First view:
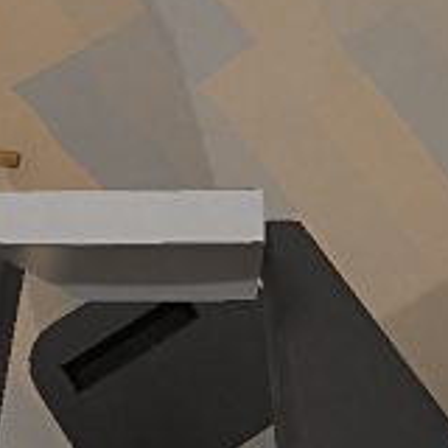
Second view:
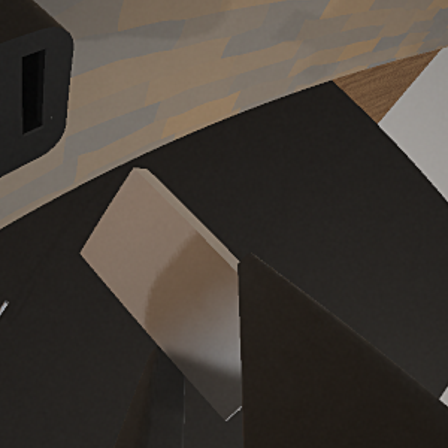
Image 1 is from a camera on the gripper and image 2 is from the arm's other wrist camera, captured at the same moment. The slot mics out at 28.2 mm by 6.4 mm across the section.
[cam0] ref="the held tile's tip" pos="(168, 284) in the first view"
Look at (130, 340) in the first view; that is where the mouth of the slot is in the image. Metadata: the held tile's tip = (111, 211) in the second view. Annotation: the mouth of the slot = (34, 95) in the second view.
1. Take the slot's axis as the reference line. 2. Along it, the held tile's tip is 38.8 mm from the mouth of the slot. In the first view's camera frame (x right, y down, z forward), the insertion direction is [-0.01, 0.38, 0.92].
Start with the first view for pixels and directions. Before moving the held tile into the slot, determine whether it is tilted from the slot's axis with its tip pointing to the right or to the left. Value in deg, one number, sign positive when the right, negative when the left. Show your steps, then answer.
Tip at (168, 284)
50 mm back along its center line: (126, 228)
If it were straight, that would be at (168, 195)
The difference has a component of 41.0 px to the left
At about 9.97 px/mm, that's 41.0 / 9.97 = 4.1 mm
Its tail end leans asin(4.1 / 50) = 5° that way, so its tip points to the right
So: 5
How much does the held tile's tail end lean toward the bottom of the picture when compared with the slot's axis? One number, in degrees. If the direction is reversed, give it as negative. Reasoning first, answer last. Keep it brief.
Tip at (168, 284)
50 mm back along its center line: (126, 228)
If it were straight, that would be at (168, 195)
The difference has a component of 32.2 px toward the bottom of the picture
At about 9.61 px/mm, that's 32.2 / 9.61 = 3.4 mm
Its tail end leans asin(3.4 / 50) = 4° that way, so its tip points toward the top of the picture
So: 4
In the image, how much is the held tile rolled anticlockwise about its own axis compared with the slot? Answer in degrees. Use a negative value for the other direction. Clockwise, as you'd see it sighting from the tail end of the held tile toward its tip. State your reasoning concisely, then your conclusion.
Across its tip, its midline runs from (82, 284) to (255, 282)
Matched to the slot, that would run from (95, 331) to (240, 236)
So it's rolled about 33° clockwise
So: -33
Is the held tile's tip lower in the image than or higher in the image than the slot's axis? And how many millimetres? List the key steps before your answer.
Tip at (168, 284), slot at (130, 340)
Gap along the axis ≈ 38.8 mm
Pushed straight in, it lands at (168, 318)
Its miss has a component of 21.9 px toward the top of the picture
Scale that way ≈ 4.96 px/mm
Offset = 21.9 / 4.96 = 4.4 mm
So: Higher, 4.4 mm
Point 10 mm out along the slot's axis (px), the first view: (128, 334)
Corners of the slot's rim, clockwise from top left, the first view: (62, 364), (181, 289), (199, 315), (79, 391)
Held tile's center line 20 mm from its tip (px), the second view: (162, 267)
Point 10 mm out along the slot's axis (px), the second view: (52, 116)
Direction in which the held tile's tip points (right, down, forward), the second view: [-0.66, -0.73, 0.16]
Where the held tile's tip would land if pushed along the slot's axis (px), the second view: (32, 118)
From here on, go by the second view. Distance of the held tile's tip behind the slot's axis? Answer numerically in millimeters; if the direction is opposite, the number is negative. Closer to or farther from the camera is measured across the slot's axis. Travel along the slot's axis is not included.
7.4
